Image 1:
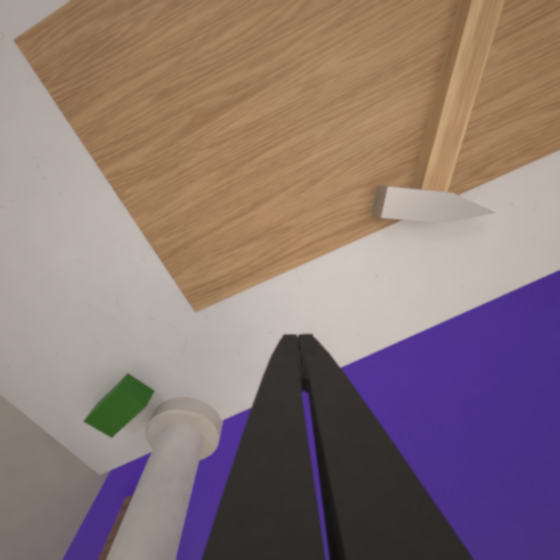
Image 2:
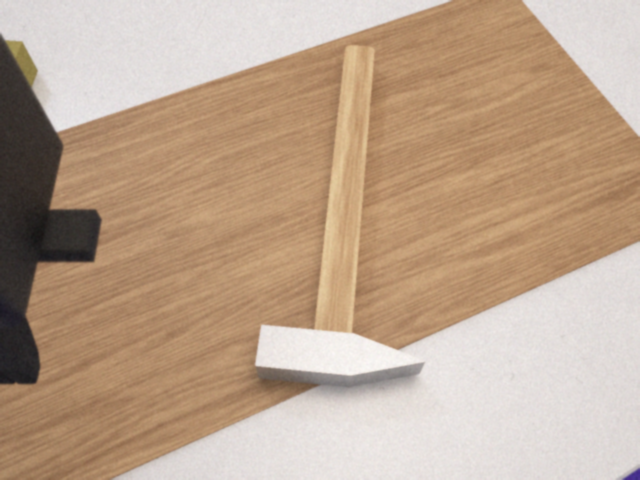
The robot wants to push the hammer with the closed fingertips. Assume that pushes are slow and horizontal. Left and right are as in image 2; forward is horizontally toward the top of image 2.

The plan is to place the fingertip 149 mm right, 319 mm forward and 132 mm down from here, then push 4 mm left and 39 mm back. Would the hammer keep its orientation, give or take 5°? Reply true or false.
true
